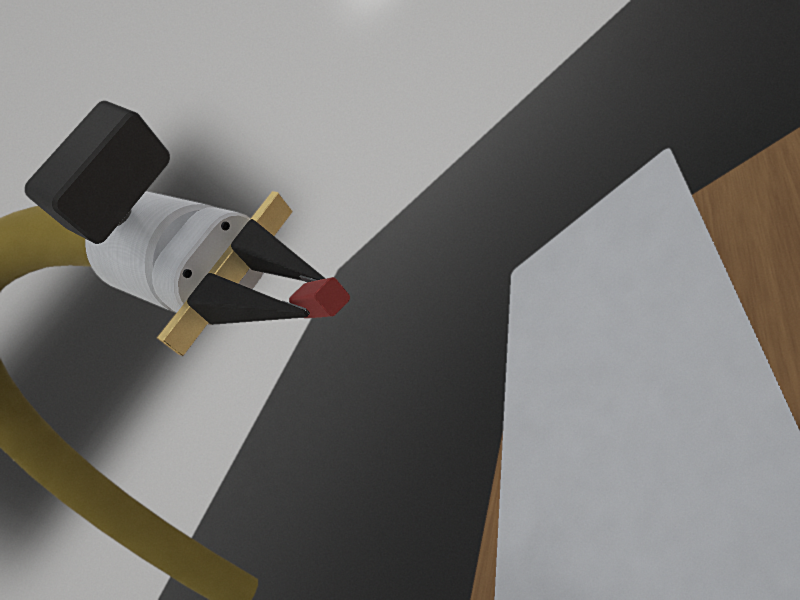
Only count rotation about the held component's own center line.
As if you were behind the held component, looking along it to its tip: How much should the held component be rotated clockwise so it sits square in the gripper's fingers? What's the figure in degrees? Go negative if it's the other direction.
10.2
